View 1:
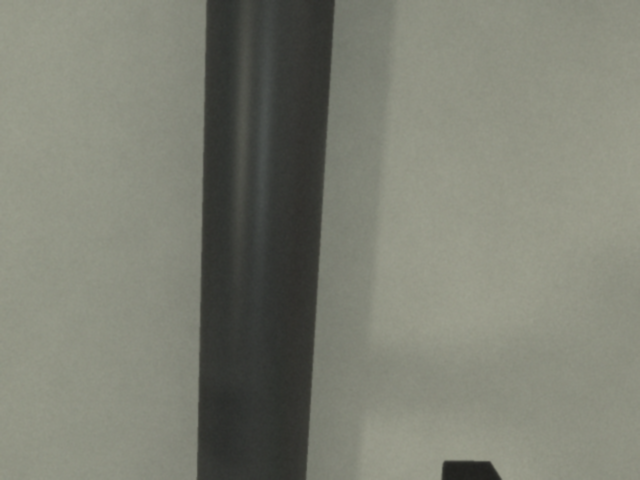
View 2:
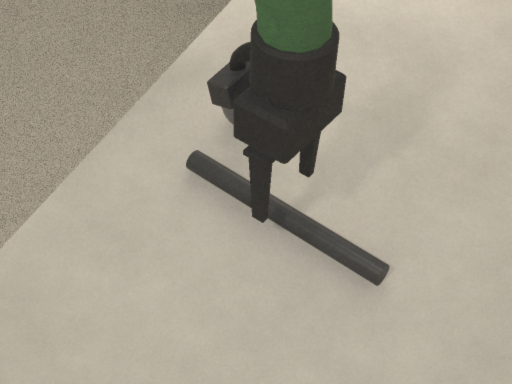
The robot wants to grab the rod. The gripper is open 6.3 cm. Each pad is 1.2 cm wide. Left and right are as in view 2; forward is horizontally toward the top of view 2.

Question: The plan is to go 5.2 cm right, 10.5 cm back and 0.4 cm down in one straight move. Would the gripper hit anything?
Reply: No.
